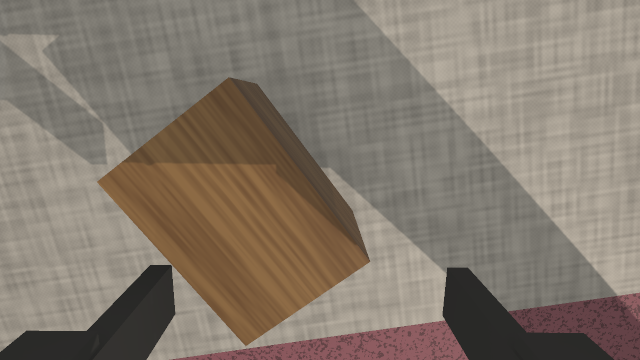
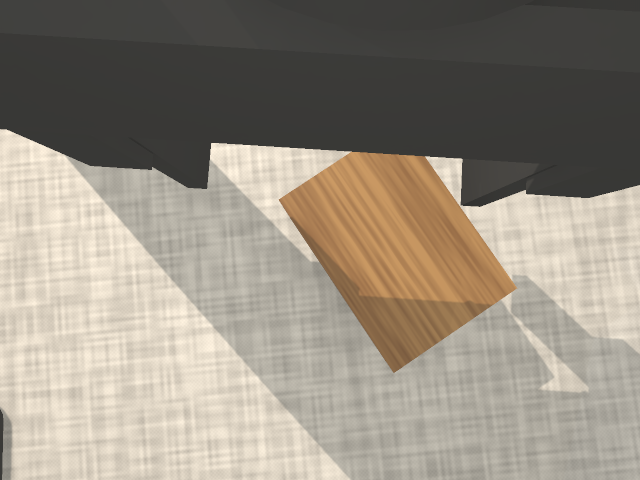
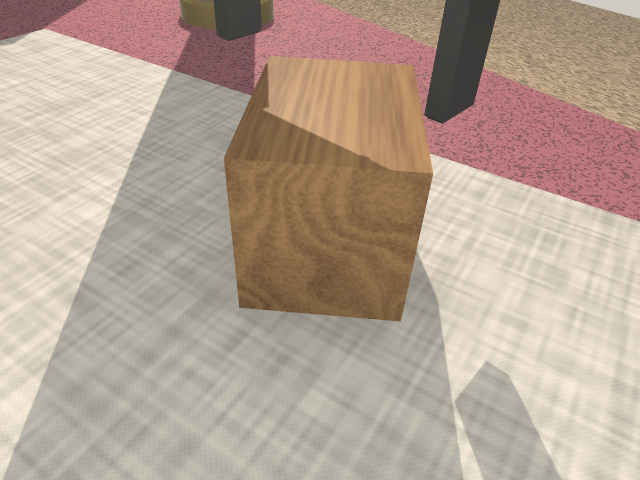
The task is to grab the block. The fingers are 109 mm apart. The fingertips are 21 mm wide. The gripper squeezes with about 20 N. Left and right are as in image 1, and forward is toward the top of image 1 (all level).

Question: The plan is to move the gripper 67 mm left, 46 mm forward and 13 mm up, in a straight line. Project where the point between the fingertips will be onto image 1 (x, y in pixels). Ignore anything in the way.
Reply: (111, 186)

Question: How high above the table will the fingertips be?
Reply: 77 mm

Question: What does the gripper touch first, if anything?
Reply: Nothing
